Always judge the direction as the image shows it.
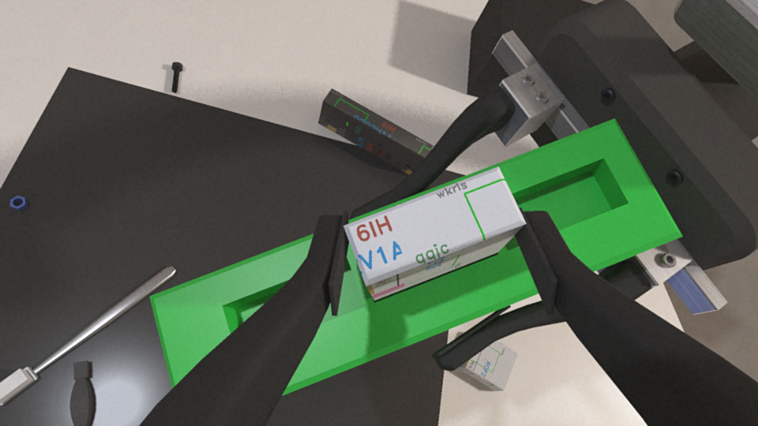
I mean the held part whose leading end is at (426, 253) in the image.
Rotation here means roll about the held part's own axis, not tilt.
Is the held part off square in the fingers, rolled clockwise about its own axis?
no
